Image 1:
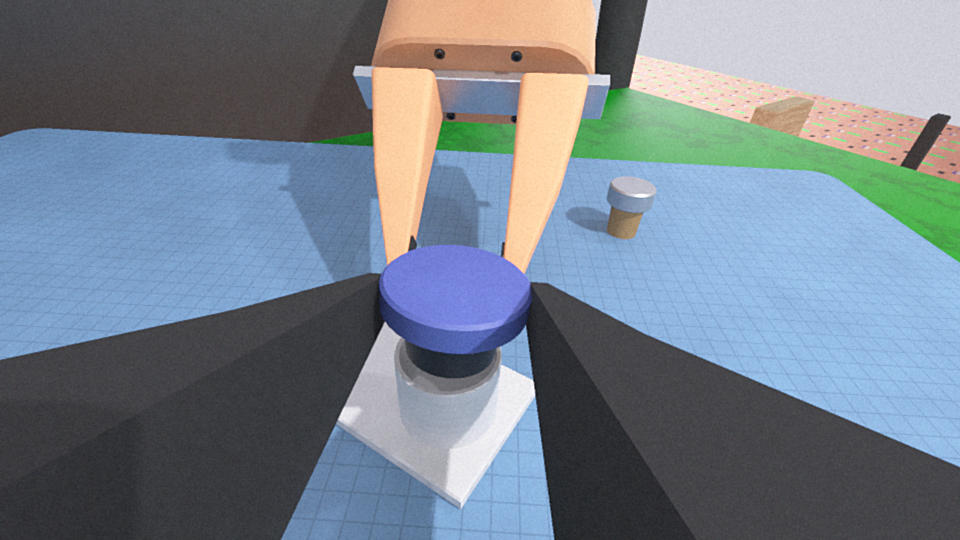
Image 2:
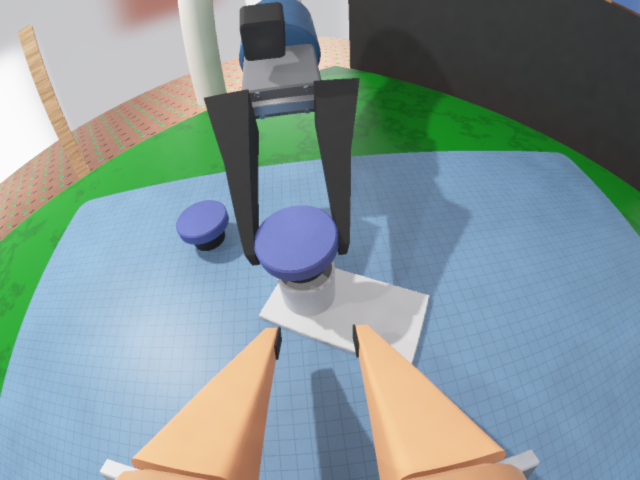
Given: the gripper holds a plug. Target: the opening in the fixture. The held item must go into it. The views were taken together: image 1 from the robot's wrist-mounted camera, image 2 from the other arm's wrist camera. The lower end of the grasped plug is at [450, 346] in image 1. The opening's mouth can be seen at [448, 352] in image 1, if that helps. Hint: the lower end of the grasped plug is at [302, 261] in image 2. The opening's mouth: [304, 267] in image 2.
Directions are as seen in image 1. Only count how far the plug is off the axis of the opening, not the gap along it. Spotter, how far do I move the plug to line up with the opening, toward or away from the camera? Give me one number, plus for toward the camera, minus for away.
-1.4 mm
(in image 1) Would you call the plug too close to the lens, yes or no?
Yes
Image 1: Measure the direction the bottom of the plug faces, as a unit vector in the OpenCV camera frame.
[-0.11, 0.85, 0.51]
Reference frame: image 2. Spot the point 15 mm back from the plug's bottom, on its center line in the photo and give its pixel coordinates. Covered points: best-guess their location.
[297, 246]
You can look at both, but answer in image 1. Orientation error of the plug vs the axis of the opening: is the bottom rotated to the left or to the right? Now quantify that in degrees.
4 deg left
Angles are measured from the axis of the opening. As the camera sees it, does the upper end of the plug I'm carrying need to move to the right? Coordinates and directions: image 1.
No
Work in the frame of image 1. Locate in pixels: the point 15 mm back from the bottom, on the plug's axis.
[454, 307]
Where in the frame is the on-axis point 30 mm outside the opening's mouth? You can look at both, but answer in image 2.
[299, 231]
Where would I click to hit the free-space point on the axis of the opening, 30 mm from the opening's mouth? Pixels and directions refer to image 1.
[447, 277]
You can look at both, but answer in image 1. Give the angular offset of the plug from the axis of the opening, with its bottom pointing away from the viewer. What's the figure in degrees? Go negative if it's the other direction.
-5
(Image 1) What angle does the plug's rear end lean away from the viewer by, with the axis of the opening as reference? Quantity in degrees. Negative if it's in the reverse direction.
5
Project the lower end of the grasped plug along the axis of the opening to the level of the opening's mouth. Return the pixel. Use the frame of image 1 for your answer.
[450, 355]
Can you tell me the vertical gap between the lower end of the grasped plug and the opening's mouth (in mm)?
4.2
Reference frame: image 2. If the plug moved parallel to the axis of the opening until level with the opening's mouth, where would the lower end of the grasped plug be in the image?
[303, 266]
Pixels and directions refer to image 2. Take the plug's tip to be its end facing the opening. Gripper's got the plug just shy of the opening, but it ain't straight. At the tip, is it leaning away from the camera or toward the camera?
Away
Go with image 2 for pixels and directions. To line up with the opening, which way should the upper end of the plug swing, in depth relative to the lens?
Away from the lens
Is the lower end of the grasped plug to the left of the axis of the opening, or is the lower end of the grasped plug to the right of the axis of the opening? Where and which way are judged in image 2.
Left
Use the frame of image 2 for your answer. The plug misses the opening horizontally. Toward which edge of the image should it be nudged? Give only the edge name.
right
